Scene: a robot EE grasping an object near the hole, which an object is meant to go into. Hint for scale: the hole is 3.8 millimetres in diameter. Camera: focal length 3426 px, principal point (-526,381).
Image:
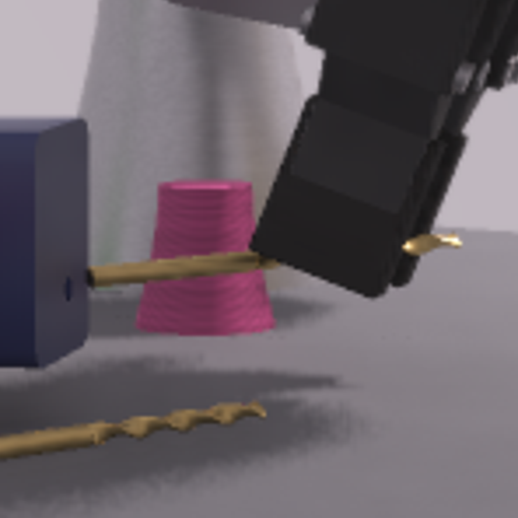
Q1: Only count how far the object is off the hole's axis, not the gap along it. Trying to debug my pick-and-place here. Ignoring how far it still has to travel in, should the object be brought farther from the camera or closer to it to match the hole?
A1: Closer
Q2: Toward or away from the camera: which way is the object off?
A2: Away from the camera
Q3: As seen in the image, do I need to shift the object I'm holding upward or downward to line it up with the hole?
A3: downward
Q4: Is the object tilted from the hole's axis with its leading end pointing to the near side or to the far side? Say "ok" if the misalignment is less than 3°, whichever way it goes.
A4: Near side
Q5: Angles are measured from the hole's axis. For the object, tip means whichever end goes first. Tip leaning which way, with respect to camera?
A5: Toward the camera.
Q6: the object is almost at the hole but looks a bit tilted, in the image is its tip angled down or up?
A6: its tip is angled down.
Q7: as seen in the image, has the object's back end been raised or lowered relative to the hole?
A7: it's been raised.
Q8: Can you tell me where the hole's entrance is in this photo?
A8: (68,289)
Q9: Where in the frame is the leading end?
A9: (88,277)
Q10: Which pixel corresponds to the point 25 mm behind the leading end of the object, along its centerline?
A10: (246,261)
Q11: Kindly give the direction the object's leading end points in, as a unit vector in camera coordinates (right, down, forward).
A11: [-0.98, 0.10, -0.15]
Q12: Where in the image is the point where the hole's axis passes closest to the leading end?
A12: (74,289)
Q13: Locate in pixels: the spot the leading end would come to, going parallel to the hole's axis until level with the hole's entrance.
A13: (82,277)
